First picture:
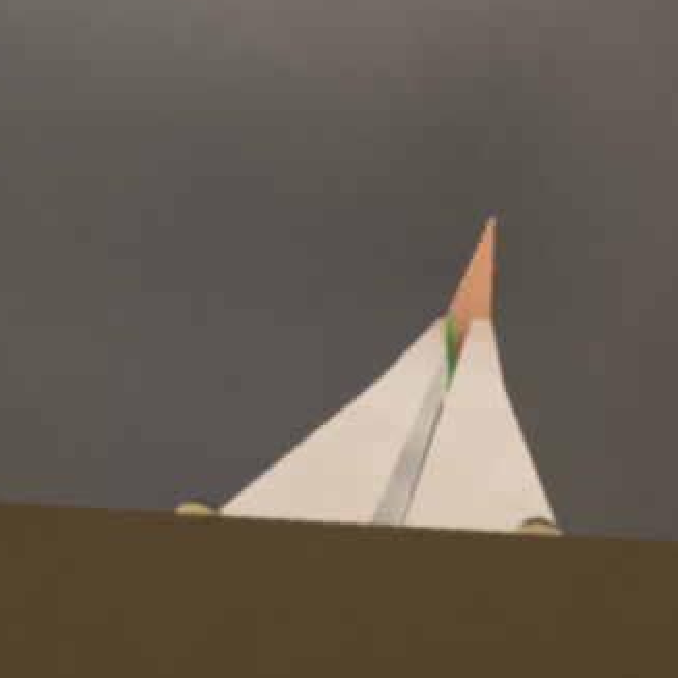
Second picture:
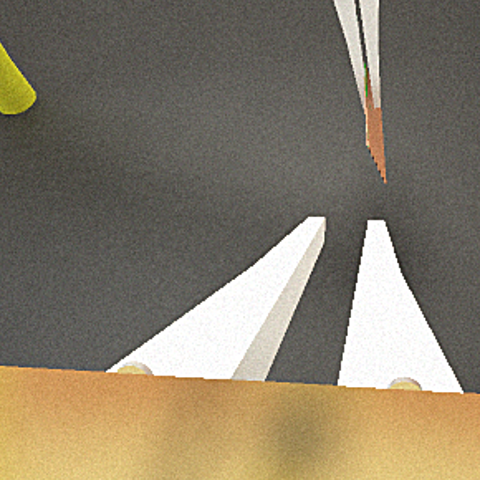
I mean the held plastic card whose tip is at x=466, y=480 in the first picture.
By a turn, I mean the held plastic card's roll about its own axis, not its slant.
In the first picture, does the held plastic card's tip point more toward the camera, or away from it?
away
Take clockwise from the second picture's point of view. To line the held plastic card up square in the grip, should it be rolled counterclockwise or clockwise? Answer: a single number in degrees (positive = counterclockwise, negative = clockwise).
-9
